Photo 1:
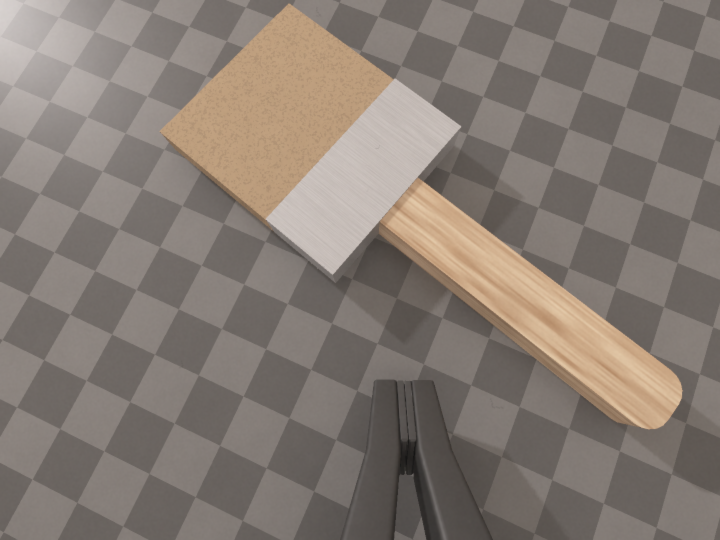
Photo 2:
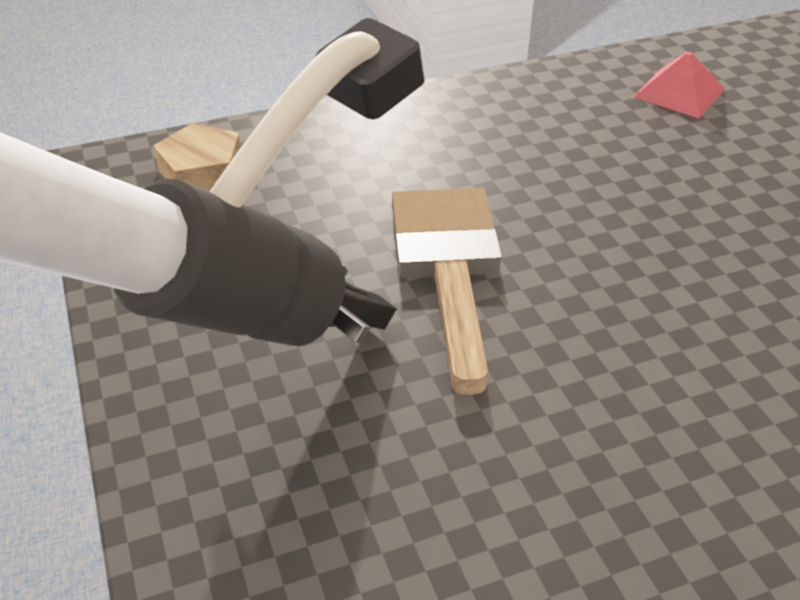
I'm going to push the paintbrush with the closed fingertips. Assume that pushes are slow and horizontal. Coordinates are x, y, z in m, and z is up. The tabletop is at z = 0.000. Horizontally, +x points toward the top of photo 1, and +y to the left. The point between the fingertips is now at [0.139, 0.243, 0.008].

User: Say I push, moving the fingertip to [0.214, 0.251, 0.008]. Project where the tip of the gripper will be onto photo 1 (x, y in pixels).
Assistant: [370, 151]

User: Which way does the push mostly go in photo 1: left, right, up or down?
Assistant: up

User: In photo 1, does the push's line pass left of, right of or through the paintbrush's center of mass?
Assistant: Through it

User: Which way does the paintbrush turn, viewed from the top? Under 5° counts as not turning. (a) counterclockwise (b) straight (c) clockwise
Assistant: b
